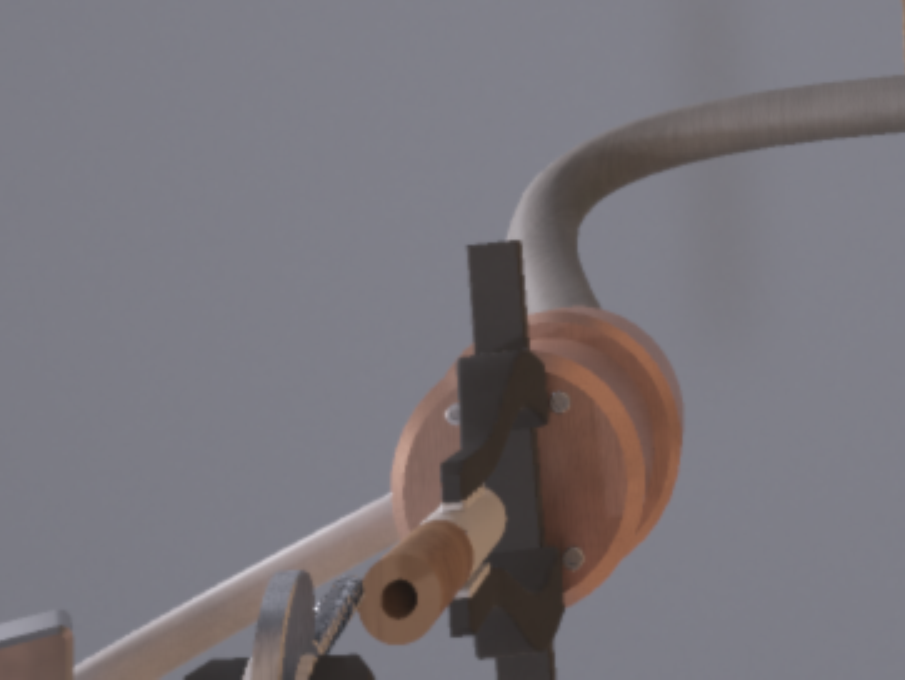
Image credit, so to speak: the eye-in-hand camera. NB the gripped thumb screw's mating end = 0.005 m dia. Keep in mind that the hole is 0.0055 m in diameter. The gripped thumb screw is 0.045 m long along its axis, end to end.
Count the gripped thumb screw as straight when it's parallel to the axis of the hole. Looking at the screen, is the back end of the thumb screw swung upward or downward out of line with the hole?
upward
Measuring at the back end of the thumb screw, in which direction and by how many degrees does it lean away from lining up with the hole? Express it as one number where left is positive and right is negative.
-9°
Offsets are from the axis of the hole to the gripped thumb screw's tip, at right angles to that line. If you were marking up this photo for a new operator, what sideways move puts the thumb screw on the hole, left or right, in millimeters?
Right, 6.7 mm
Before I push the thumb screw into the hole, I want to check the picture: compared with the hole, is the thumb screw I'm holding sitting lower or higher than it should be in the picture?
higher
